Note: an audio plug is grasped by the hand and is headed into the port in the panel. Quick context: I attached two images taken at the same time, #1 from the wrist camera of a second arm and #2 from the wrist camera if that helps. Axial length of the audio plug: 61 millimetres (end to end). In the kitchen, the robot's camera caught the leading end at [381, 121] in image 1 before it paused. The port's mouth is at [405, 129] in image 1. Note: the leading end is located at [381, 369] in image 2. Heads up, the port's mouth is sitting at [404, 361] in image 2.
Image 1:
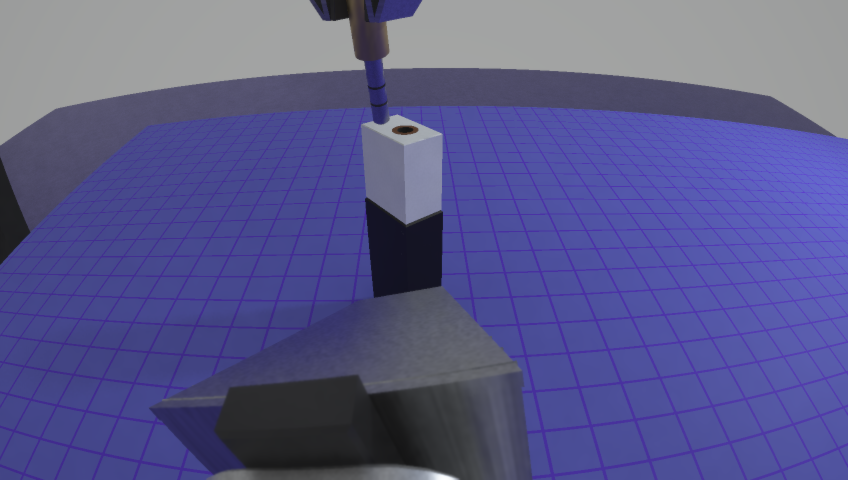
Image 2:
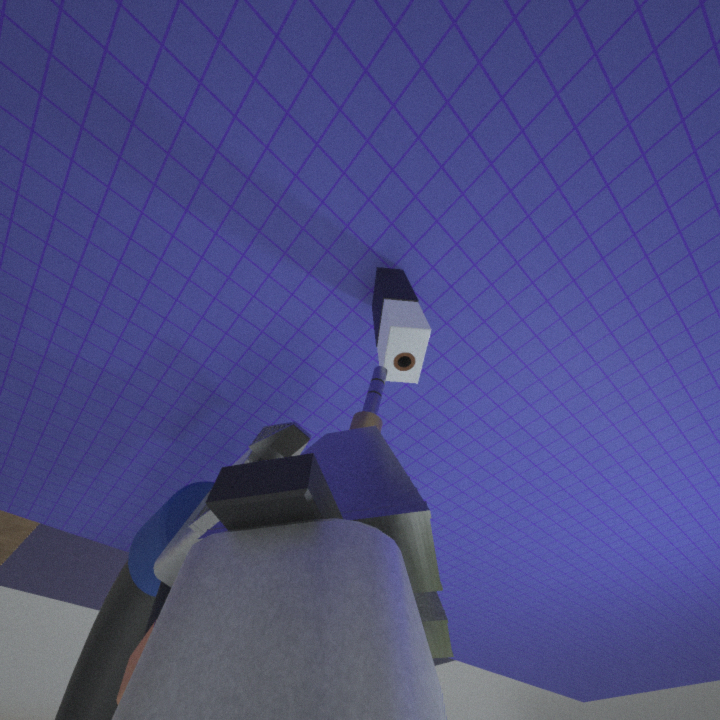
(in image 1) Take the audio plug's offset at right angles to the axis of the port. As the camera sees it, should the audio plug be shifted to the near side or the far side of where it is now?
the far side

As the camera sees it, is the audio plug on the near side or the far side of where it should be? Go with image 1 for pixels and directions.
the near side

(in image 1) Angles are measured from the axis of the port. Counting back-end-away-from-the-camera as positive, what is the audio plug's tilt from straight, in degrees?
-17 degrees

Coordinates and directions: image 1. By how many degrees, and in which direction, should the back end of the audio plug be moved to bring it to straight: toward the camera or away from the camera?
17°, away from the camera

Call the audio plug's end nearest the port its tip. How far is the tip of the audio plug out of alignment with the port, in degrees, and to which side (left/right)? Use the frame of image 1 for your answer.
4 degrees, right

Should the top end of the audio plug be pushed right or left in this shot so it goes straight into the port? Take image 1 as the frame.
Right.
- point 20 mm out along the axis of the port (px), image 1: [404, 82]
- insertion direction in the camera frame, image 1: [0.01, 0.82, 0.57]
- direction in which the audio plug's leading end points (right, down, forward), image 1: [0.05, 0.62, 0.78]
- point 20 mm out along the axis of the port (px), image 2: [410, 386]
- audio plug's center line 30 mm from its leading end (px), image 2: [367, 421]
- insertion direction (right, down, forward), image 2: [0.00, -0.54, 0.84]
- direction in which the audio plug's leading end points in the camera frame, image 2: [0.24, -0.66, 0.71]
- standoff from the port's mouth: 6.8 mm
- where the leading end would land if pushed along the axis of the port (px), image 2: [380, 361]
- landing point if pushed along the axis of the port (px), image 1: [382, 137]
